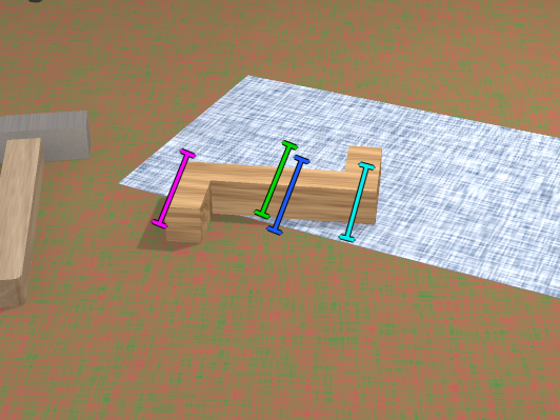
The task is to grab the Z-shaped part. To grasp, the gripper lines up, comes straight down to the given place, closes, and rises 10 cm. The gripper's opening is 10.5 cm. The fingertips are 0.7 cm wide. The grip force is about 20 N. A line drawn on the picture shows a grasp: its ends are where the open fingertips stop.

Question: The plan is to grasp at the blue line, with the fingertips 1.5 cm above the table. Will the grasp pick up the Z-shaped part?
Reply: Yes
